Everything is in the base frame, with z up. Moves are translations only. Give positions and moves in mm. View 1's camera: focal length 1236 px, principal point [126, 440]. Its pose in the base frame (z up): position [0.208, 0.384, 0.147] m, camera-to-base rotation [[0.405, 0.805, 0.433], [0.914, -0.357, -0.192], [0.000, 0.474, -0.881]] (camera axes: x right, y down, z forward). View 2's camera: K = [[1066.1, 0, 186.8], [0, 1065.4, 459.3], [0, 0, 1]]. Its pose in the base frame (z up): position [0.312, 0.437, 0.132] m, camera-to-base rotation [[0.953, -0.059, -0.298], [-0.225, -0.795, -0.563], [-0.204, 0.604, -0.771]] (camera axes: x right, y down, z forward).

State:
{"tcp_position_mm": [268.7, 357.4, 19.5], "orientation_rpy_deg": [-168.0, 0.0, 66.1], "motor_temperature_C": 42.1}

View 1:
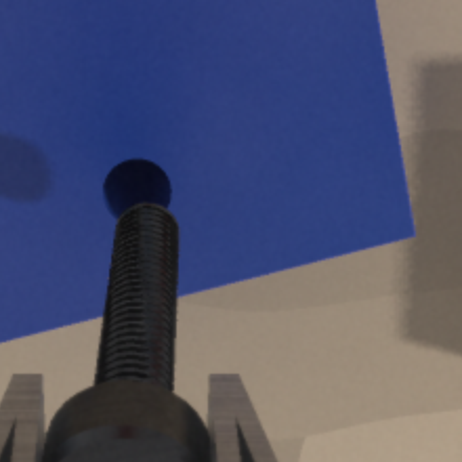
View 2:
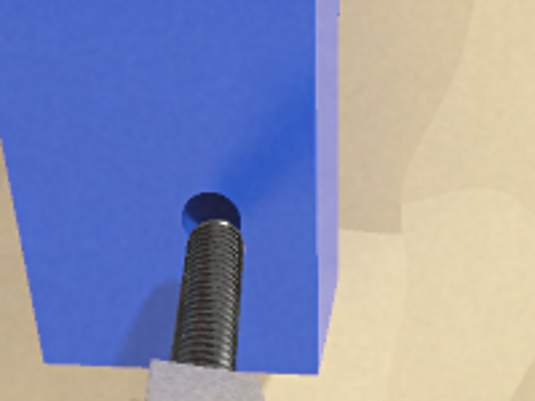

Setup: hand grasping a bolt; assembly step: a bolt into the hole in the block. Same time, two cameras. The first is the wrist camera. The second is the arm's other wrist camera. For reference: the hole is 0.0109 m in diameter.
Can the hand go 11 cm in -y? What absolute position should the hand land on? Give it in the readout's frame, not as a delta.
[268.7, 247.4, 19.5]

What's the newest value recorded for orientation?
[-168.0, 0.0, 66.1]

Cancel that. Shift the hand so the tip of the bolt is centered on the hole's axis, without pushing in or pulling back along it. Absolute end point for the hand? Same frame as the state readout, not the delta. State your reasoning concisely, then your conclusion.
Now at [268.7, 357.4, 19.5]
Move by [-3.0, -0.3, 0.0]
x: 268.7 - 3.0 = 265.7
y: 357.4 - 0.3 = 357.1
z: 19.5 + 0.0 = 19.5
Answer: [265.7, 357.1, 19.5]
